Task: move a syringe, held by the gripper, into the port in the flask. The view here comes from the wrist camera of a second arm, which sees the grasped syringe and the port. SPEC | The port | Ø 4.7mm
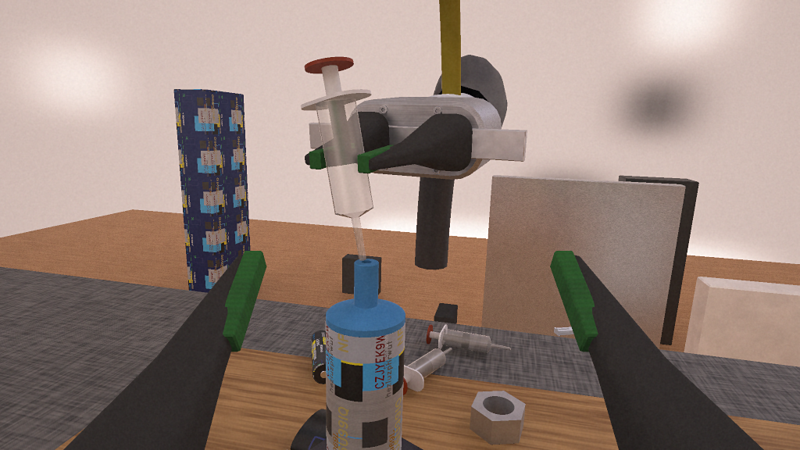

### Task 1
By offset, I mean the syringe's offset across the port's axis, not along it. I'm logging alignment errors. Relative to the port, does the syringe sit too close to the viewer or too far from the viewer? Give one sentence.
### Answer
It sits too close to the viewer.
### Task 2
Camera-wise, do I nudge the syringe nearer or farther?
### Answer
farther
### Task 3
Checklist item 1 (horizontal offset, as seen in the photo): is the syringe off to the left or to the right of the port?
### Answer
Left
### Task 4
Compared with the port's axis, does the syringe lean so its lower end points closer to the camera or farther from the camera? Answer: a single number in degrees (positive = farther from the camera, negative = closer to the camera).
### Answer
-6.1
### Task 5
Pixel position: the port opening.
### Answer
(366, 261)
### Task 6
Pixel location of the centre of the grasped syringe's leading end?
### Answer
(362, 259)
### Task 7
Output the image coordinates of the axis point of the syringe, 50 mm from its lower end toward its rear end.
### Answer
(344, 150)
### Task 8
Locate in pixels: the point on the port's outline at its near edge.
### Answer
(366, 263)
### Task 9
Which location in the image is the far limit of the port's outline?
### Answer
(366, 260)
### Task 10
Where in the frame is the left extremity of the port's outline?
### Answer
(361, 261)
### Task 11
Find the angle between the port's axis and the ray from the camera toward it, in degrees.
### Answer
72.9°
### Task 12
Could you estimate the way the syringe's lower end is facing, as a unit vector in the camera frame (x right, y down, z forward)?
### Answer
[0.16, 0.98, 0.12]
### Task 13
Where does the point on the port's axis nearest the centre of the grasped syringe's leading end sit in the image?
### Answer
(366, 258)
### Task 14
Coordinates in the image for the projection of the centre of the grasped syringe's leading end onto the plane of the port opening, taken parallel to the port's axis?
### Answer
(362, 263)
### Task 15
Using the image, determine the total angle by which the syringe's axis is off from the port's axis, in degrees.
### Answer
11.9°
